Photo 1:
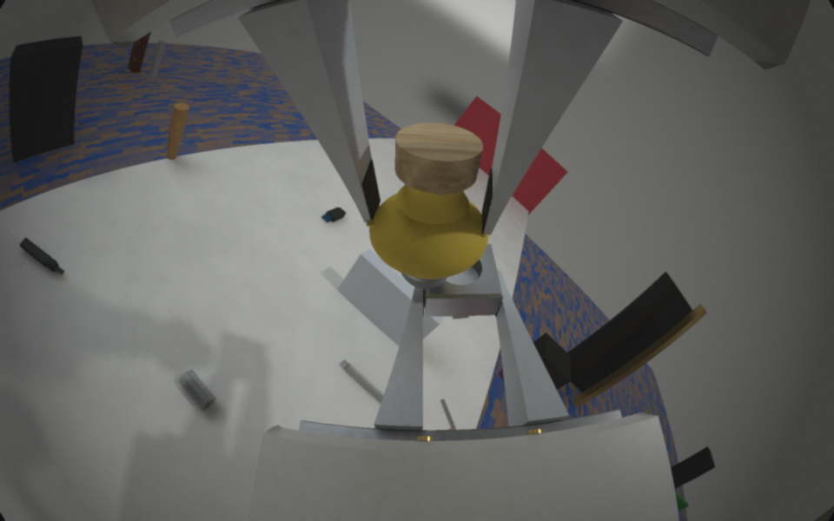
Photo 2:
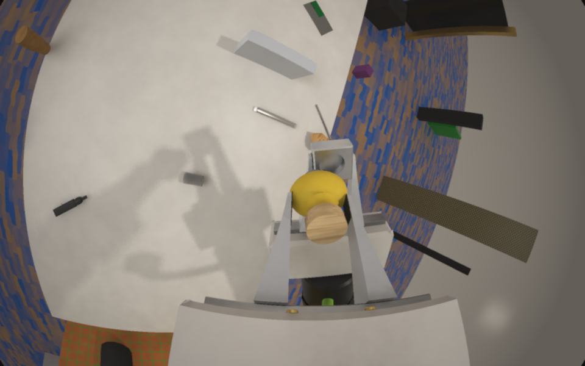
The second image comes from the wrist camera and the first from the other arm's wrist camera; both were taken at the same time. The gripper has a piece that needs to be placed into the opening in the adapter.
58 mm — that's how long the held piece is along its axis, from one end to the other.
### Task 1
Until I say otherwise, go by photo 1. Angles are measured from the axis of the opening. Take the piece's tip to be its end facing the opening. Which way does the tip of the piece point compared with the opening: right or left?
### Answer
Left

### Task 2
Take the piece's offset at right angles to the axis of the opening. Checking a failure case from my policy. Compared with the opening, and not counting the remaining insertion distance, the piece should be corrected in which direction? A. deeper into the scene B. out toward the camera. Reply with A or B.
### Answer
A

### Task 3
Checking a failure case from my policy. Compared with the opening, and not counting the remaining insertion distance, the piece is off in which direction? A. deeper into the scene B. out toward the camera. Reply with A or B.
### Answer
B

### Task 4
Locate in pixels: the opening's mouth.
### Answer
(459, 265)

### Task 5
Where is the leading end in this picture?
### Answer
(424, 271)

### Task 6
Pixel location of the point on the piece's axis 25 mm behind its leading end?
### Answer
(429, 225)

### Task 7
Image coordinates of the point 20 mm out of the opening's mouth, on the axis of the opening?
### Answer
(465, 233)

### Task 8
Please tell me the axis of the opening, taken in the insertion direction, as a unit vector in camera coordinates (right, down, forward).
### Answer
[-0.02, 0.65, 0.76]

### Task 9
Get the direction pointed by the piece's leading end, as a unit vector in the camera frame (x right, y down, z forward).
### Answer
[-0.06, 0.66, 0.75]

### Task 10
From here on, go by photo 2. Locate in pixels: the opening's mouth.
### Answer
(332, 164)

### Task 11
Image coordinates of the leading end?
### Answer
(314, 179)

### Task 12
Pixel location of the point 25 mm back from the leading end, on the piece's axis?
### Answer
(319, 197)

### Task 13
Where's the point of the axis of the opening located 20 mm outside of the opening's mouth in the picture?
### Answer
(337, 177)

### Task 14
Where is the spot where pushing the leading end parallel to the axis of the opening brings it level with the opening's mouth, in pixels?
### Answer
(313, 175)

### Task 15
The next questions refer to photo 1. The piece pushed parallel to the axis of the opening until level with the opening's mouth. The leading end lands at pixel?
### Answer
(423, 280)
